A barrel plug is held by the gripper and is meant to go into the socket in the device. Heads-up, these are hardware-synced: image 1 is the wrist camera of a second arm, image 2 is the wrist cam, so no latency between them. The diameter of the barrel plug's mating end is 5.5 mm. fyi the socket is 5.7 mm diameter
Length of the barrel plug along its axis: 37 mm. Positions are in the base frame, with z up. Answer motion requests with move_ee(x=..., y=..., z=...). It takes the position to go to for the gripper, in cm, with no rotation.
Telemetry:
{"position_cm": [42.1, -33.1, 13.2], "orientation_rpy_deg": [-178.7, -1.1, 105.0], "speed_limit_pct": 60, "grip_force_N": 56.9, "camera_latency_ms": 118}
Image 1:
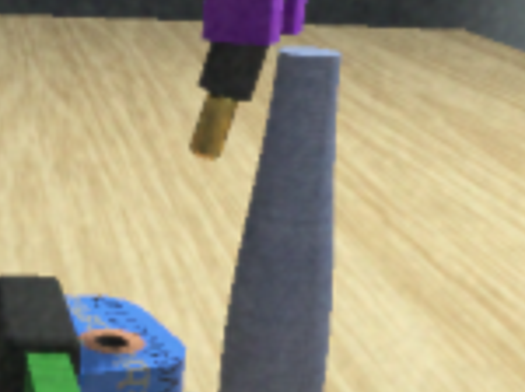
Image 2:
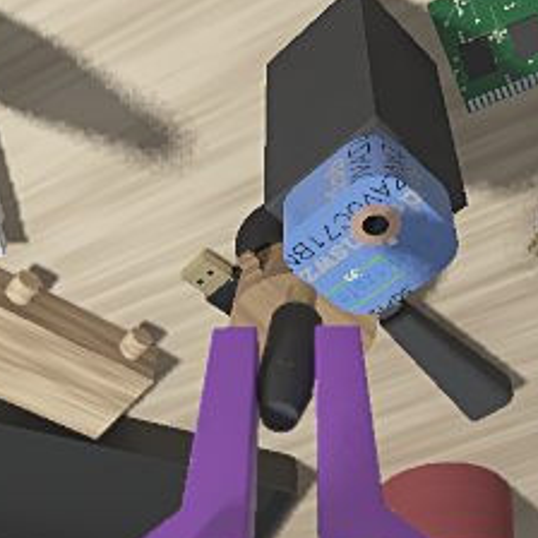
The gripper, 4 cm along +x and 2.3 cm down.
move_ee(x=46.1, y=-33.1, z=10.9)
